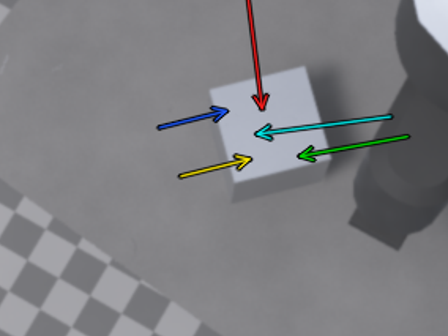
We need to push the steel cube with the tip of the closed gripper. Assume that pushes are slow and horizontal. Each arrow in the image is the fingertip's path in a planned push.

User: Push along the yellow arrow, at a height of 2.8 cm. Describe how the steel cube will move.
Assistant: It slides, and turns counterclockwise by about 20° (seen from above).
